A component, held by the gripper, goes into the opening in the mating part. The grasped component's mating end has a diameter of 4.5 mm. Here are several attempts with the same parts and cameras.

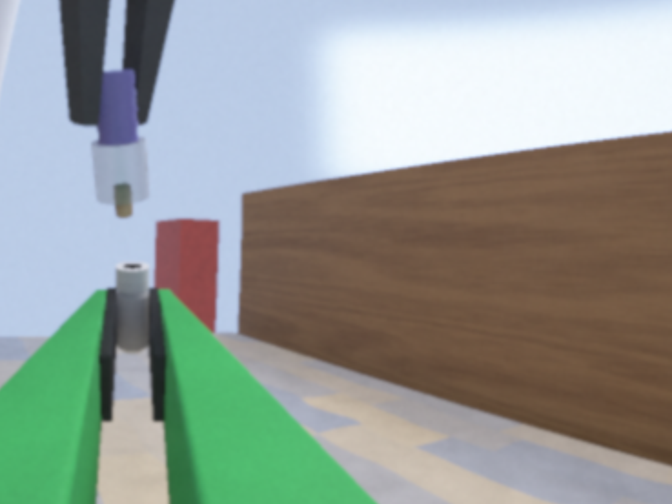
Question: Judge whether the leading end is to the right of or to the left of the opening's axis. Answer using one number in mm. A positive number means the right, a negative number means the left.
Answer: -2.0
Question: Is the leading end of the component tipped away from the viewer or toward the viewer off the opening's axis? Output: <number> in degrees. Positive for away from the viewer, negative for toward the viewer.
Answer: +9
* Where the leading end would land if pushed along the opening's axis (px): [124, 264]

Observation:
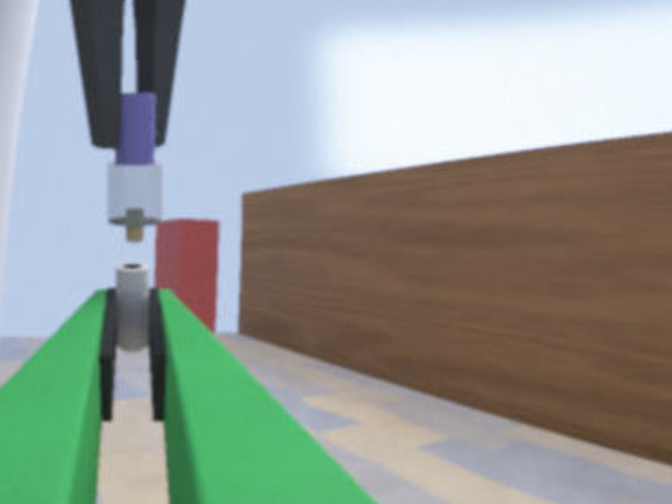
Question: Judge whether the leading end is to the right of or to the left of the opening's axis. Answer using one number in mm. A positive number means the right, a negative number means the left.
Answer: +0.5
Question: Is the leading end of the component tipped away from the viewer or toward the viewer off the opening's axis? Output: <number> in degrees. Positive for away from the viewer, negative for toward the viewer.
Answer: 0
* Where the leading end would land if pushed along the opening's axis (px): [134, 267]

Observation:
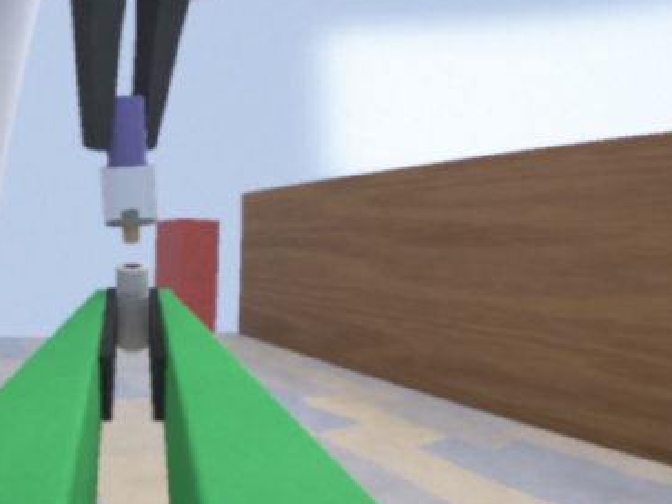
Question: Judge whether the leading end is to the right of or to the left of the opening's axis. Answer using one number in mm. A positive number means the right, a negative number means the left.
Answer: -0.1
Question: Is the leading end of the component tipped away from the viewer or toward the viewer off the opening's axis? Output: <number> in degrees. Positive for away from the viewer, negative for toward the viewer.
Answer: -1
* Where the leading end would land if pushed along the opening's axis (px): [131, 266]

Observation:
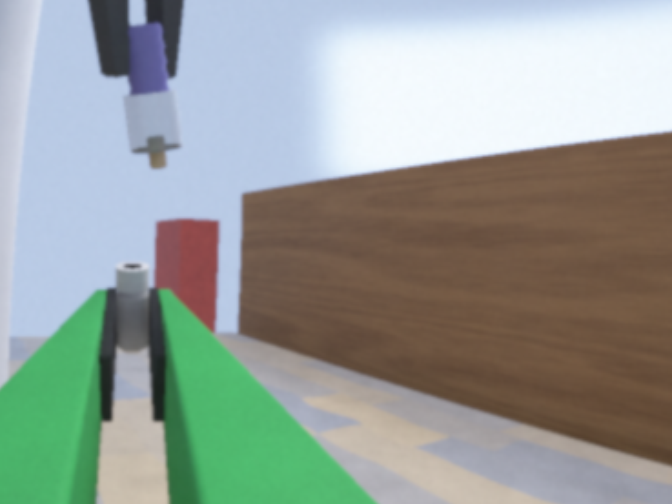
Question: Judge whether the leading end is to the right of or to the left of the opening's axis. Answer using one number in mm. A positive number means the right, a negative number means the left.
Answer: +6.7
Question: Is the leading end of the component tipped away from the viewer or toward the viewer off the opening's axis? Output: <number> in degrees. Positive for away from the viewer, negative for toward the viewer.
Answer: +5
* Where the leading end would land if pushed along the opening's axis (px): [157, 261]

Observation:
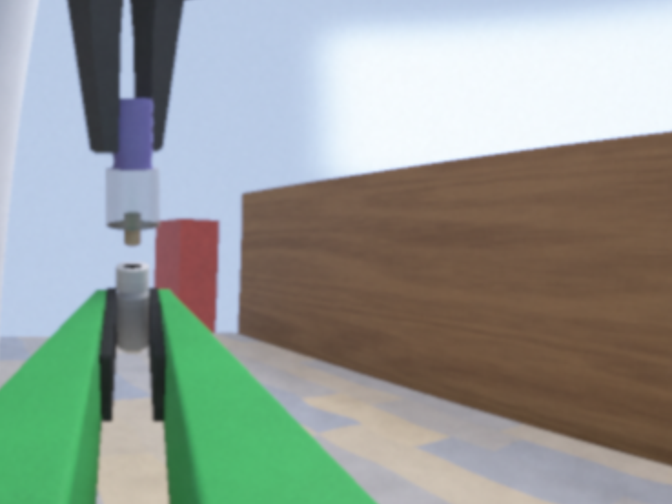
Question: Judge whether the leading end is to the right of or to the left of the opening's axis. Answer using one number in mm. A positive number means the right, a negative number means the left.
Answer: 0.0
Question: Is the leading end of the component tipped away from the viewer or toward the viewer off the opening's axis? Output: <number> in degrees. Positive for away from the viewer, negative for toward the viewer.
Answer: 0
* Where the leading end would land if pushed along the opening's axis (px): [132, 266]

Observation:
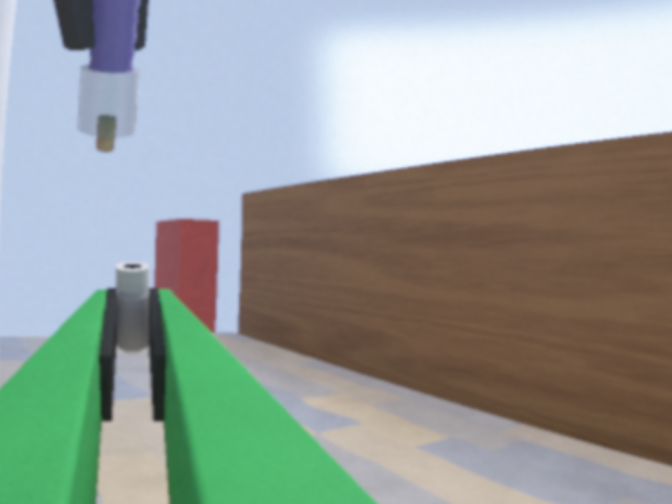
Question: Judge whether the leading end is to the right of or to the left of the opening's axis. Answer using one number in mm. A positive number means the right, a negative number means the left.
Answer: -6.7
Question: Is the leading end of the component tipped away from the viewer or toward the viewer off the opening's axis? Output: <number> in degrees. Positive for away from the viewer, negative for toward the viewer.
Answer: +15
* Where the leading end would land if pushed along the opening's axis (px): [106, 273]

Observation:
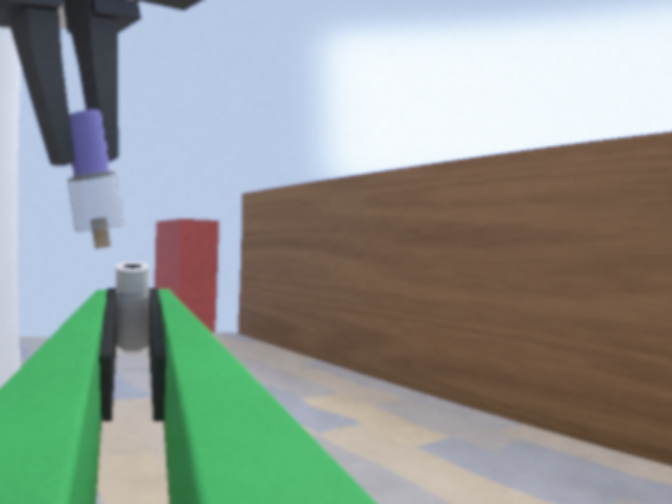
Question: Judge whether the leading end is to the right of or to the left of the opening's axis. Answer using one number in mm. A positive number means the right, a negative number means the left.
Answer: -7.8
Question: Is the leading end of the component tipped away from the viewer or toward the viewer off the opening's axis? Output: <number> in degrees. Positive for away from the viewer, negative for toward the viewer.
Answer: -13
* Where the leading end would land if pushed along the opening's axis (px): [103, 260]

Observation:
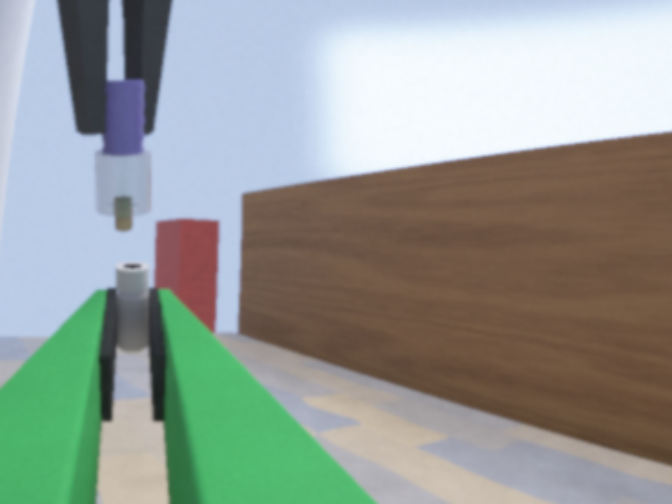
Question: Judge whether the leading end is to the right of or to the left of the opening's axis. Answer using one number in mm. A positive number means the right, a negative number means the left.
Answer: -2.3
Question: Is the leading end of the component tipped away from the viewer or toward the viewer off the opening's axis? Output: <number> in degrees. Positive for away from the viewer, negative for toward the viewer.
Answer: +5
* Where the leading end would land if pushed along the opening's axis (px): [123, 268]
